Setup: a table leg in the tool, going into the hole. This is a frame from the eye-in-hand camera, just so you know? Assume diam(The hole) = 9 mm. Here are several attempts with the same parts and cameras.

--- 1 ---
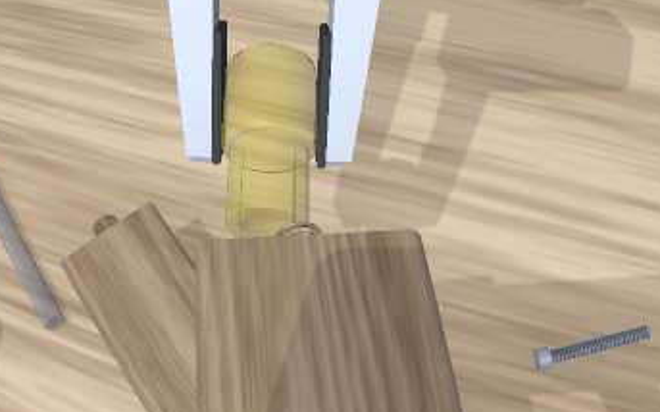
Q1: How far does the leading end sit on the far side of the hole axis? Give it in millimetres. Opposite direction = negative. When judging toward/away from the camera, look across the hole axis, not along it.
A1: -0.4
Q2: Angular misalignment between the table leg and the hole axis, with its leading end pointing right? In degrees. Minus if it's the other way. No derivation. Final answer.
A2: -5
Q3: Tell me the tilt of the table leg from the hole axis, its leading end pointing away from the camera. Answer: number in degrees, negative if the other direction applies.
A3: 15
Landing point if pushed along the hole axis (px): [298, 225]
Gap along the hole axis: 1.9 mm

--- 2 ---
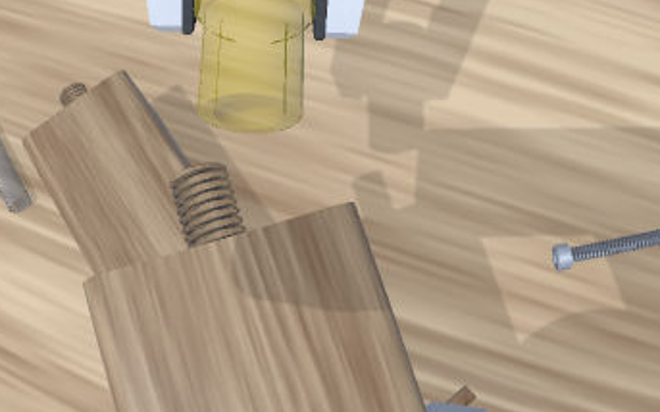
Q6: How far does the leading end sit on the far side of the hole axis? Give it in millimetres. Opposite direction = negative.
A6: 4.4
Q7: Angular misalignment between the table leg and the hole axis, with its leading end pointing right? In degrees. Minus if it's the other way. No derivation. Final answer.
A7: -19
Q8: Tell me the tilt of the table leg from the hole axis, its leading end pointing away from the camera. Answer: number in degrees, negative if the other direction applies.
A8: 2
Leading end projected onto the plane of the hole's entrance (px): [200, 125]
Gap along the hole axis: 6.9 mm

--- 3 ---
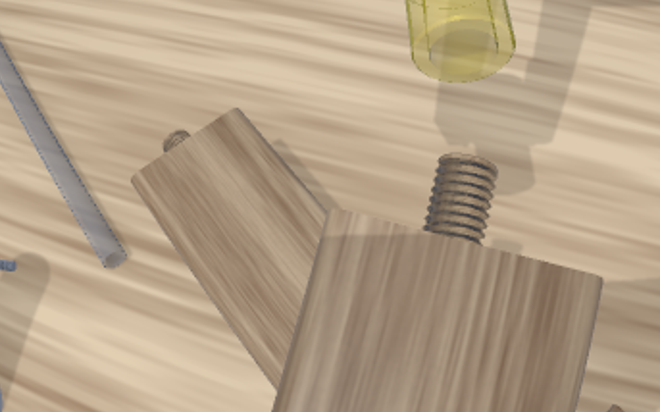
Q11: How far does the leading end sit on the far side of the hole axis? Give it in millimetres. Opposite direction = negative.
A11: 7.2
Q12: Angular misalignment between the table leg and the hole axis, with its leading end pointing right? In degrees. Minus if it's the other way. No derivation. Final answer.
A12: 19
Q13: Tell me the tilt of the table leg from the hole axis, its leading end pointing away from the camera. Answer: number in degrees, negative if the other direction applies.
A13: -11
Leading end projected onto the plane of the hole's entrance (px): [458, 87]
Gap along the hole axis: 12.1 mm

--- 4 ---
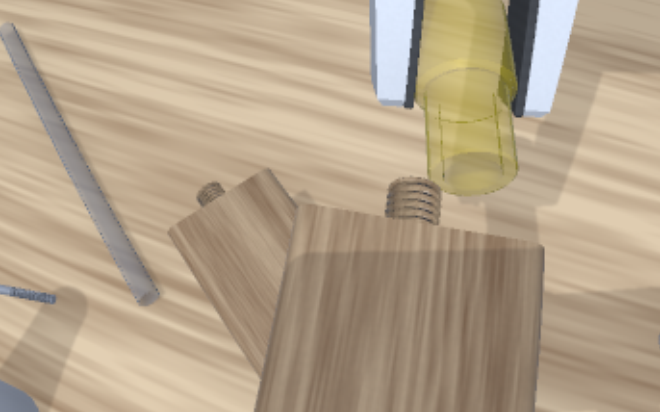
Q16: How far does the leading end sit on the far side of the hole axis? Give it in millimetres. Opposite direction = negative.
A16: -2.0
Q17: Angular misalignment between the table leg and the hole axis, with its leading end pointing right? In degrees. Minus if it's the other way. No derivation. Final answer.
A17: 7
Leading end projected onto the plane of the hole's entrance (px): [414, 171]
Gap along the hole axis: 3.1 mm

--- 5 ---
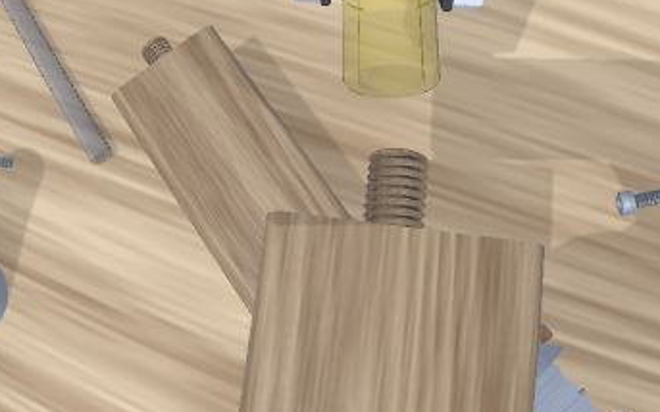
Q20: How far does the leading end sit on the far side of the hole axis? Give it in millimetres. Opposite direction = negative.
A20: -3.0
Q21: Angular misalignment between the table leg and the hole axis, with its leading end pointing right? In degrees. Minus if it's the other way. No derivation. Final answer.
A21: 6
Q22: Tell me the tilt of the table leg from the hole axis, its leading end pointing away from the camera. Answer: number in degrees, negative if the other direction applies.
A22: 5
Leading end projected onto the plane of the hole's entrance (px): [396, 74]
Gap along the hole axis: 11.7 mm

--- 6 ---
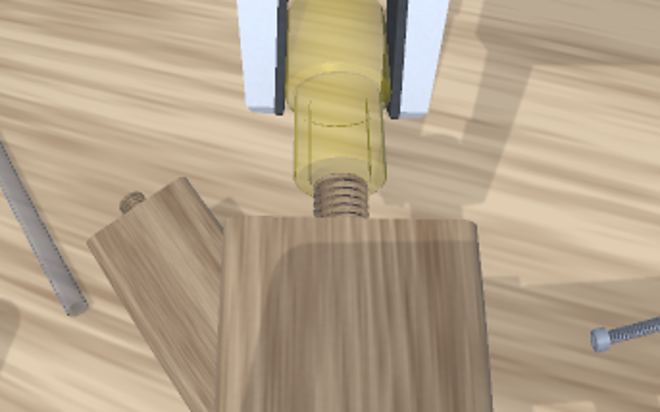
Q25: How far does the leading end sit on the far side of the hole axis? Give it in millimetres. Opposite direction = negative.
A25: 0.0
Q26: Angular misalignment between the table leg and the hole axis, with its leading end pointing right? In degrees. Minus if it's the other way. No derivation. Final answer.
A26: 0
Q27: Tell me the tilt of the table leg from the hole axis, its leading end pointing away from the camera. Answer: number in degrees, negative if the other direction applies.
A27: 0
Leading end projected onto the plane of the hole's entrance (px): [340, 180]
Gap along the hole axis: 0.9 mm

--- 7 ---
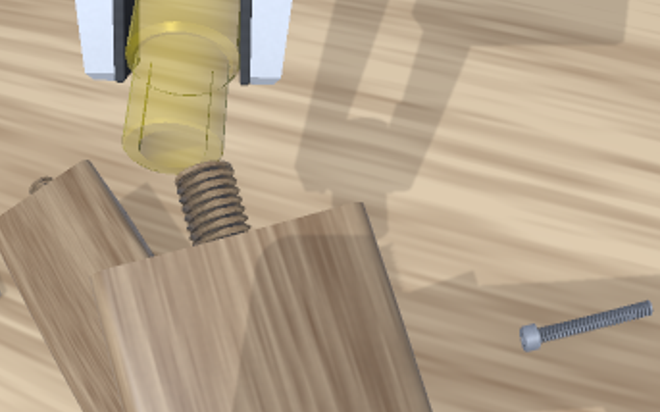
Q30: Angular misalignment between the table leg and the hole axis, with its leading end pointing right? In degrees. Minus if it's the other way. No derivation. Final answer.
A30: -19
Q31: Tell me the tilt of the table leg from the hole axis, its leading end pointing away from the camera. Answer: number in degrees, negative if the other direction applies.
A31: -9
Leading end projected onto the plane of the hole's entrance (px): [204, 151]
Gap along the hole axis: 3.3 mm

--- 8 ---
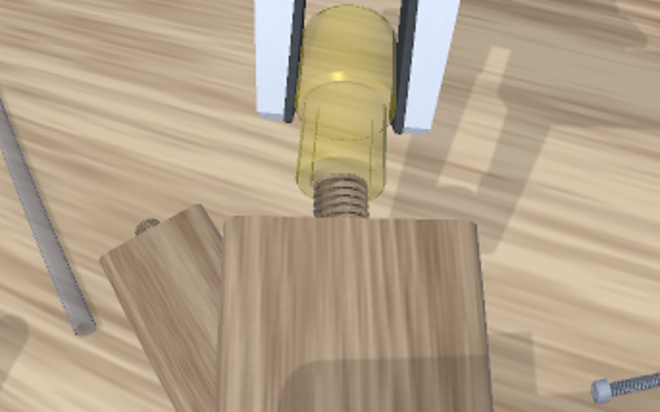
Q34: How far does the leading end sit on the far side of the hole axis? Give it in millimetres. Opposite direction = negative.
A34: -3.6
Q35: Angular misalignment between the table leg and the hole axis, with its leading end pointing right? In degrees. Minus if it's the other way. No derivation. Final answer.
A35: -5
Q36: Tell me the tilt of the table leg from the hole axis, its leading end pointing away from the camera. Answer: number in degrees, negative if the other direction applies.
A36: -6
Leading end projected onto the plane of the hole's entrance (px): [341, 168]
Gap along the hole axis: 3.1 mm
